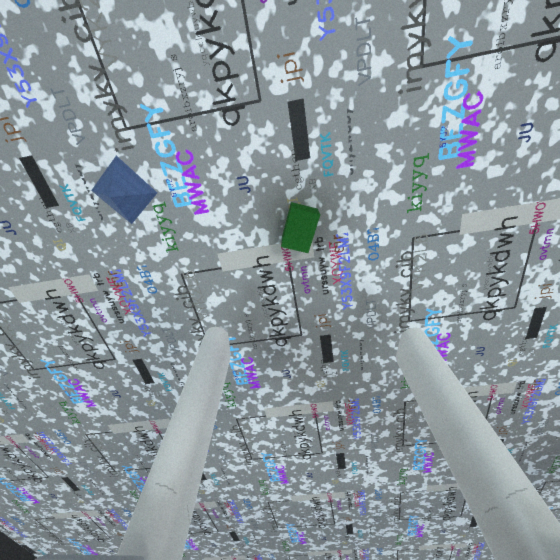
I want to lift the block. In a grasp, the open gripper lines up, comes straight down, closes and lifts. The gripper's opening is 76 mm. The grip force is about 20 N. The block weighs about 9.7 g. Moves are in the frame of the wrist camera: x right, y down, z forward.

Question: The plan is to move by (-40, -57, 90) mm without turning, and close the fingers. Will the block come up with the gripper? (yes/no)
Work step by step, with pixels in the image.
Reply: Open fingertips: (199, 244) and (296, 244)
Their height above the table: 2 mm
Way in: a finger hits the block at (309, 241).
Answer: no

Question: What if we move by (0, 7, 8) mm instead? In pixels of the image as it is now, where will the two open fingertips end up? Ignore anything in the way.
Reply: (233, 355) and (389, 356)

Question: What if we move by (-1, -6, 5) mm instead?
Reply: (230, 328) and (391, 329)
